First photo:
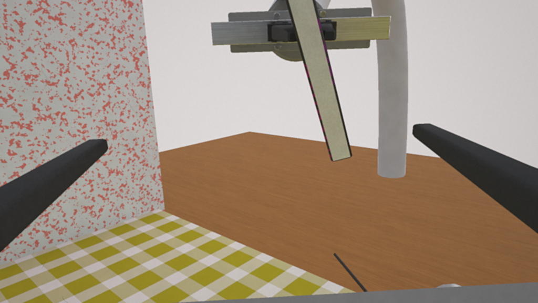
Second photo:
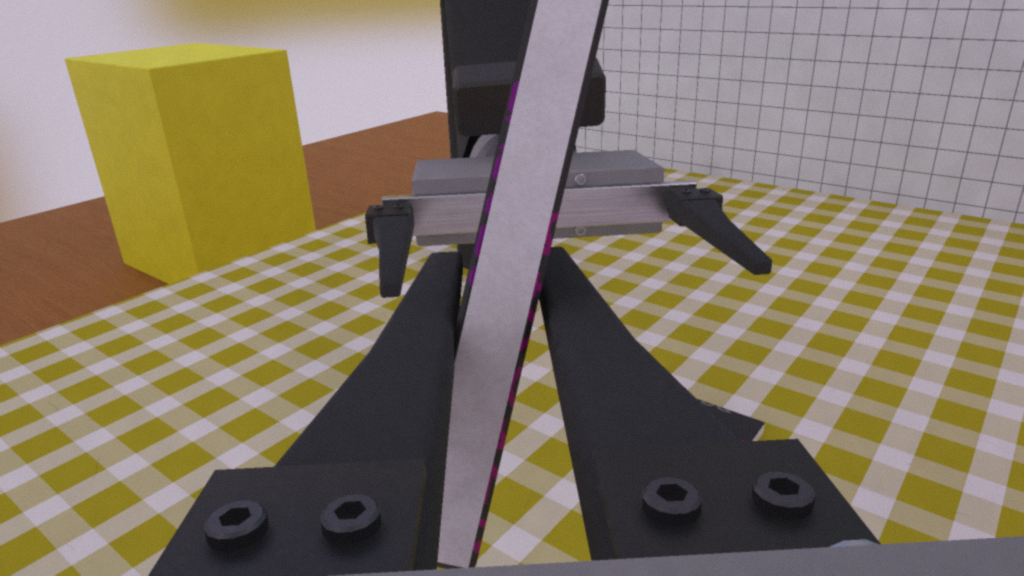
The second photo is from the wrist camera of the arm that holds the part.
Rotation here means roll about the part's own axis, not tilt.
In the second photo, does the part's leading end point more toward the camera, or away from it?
away
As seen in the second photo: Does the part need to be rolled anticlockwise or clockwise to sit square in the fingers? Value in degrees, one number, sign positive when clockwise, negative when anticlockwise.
-16
